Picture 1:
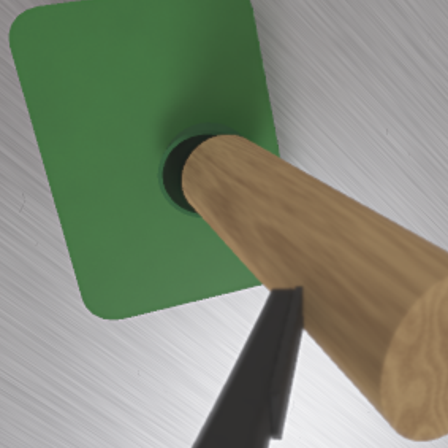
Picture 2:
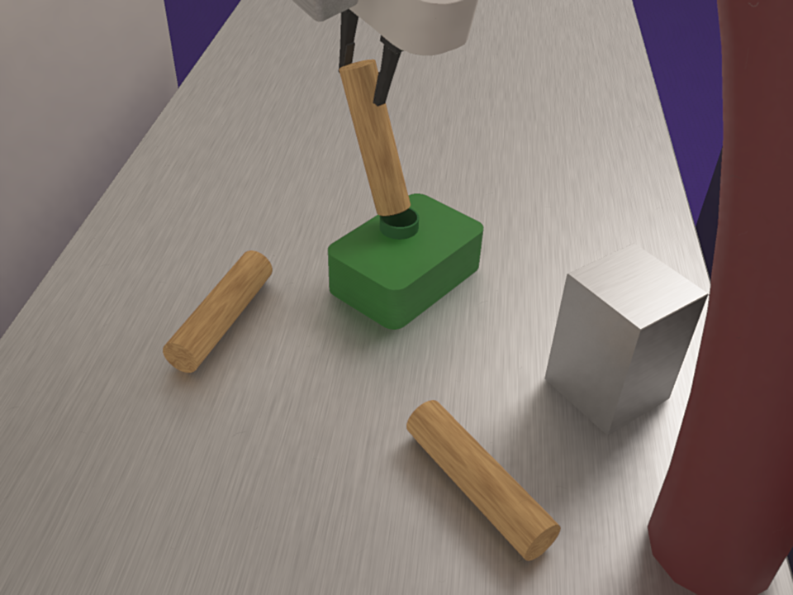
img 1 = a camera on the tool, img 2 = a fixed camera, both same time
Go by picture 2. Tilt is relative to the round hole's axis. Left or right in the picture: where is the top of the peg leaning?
Left
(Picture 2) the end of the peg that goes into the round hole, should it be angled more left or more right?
left
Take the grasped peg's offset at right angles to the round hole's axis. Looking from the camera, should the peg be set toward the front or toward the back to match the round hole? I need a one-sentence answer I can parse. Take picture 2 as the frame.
It should be set toward the front.
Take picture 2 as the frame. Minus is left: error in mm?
-5 mm
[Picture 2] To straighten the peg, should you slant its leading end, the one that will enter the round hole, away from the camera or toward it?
away
